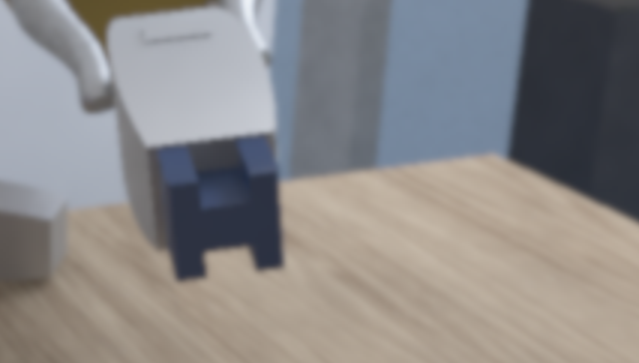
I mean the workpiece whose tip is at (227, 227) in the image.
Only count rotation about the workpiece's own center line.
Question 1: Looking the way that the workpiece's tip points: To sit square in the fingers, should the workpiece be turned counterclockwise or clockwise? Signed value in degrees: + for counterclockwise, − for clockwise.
-8
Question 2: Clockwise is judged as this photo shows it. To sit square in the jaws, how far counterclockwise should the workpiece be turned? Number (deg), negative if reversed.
8
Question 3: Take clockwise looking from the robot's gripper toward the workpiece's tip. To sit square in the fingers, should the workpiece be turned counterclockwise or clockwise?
Clockwise
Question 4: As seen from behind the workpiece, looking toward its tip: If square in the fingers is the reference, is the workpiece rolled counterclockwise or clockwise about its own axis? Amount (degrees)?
8 degrees counterclockwise
